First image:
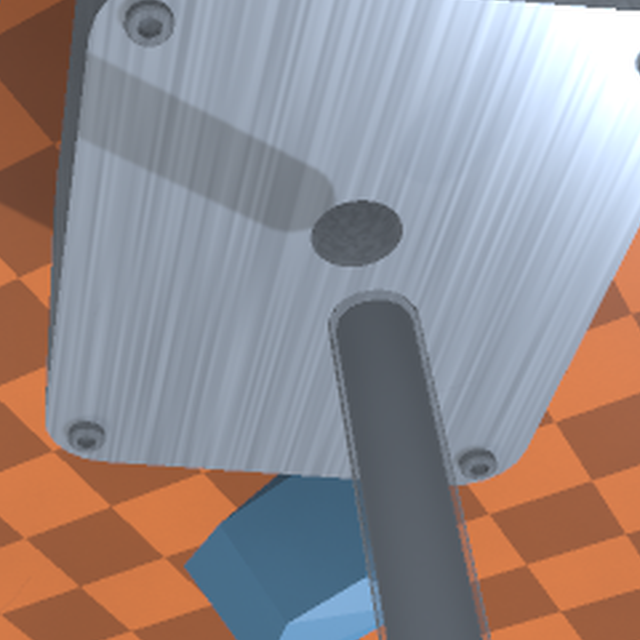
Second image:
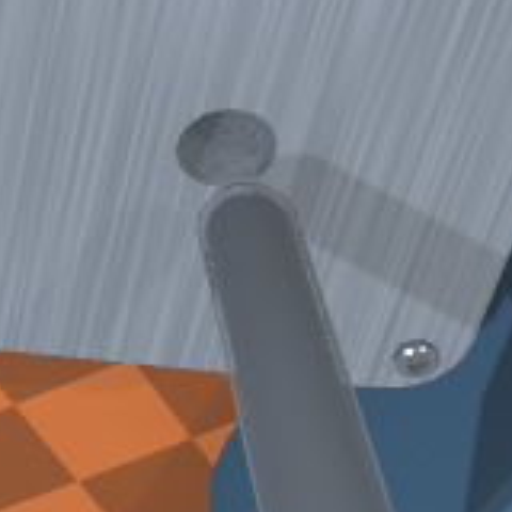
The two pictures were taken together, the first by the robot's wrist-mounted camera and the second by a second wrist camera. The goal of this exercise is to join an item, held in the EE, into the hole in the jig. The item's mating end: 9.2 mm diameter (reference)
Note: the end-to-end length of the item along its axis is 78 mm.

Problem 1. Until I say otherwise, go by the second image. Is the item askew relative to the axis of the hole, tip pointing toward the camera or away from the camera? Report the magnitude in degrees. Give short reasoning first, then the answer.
If it were straight, the item would be seen about 43° from end-on
It's seen about 36° from end-on
Its back end leans 43 - 36 = 7° toward the camera, so its tip points away from the camera
Answer: 7 degrees away
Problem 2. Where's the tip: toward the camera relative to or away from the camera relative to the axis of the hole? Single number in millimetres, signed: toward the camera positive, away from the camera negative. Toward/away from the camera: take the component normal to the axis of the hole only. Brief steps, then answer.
The second image: tip at [245, 219], hole at [226, 148]
The first image: tip at [371, 314], hole at [356, 234]
Let g be the gap along the axis, d the offset away from the second image's camera, and s the offset to the right in the second image
s ≈ 0.2 mm
In the second image it looks 6.7 mm out along the axis: 0.65 g + 0.76 d = 6.7
In the first image it looks 8.3 mm out along the axis: 0.69 g - 0.72 d + 0.01 s = 8.3
Solving: g = 11.2 mm, d = -0.8 mm
Answer: +0.8
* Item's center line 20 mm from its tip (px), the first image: [405, 490]
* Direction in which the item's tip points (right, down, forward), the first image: [0.00, -0.74, 0.67]
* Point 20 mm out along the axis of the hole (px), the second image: [261, 295]
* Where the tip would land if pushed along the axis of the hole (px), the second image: [227, 142]
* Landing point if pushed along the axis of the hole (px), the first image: [355, 239]
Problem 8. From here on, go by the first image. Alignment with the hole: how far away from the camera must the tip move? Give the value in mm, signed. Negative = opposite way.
-0.8
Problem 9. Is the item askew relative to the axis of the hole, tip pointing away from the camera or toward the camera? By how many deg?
7 degrees toward
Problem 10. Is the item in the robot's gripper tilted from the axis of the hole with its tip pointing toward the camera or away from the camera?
Toward
